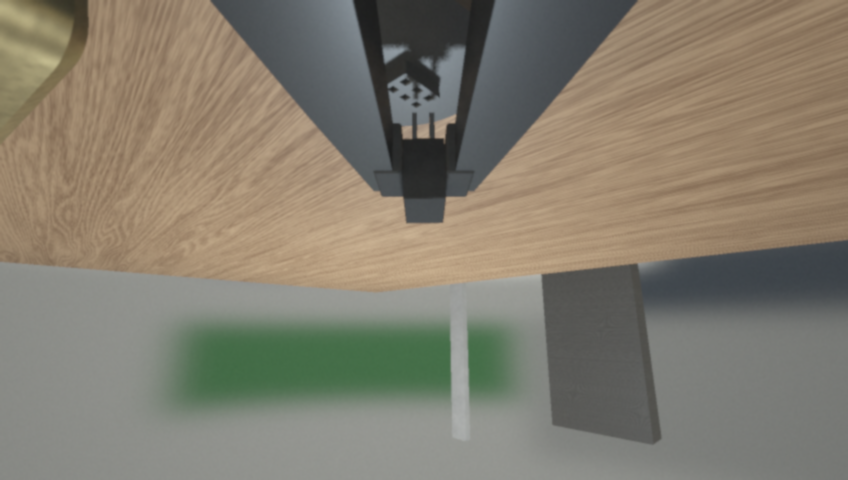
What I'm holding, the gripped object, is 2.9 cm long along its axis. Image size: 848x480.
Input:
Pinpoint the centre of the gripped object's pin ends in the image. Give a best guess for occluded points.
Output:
(423, 125)
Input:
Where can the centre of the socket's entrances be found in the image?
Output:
(411, 94)
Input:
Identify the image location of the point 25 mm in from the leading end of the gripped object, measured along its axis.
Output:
(424, 197)
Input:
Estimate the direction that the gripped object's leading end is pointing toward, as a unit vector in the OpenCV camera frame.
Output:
[-0.02, -0.93, 0.37]
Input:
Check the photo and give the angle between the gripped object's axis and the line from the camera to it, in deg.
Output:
51°
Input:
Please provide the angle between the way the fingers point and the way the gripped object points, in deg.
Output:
82°
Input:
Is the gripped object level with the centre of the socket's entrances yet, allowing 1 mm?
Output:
no
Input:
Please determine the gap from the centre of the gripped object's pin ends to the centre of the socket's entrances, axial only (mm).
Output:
8.2 mm
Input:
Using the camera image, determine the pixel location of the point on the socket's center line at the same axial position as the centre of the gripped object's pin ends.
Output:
(410, 118)
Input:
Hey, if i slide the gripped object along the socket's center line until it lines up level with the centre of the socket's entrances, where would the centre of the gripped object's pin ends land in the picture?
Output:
(423, 101)
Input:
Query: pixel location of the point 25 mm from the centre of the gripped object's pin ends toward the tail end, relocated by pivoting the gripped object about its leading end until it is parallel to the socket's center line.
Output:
(423, 202)
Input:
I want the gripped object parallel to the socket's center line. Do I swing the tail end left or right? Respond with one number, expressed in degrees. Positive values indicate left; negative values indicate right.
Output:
1
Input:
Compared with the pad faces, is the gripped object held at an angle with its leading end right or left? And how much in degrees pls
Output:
left, 1°
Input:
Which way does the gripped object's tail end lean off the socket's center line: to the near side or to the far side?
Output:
near side
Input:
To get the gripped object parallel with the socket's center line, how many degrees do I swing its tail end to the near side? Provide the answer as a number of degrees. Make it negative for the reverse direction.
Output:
-8
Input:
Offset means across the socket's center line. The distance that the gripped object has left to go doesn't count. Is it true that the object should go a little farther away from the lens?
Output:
No
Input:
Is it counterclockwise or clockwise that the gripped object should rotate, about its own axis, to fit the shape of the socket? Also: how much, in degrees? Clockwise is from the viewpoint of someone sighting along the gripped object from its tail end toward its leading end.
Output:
counterclockwise, 41°
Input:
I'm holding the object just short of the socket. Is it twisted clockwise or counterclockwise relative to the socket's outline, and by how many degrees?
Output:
Clockwise, 41 degrees.
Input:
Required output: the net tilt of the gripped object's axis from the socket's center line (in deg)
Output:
8°
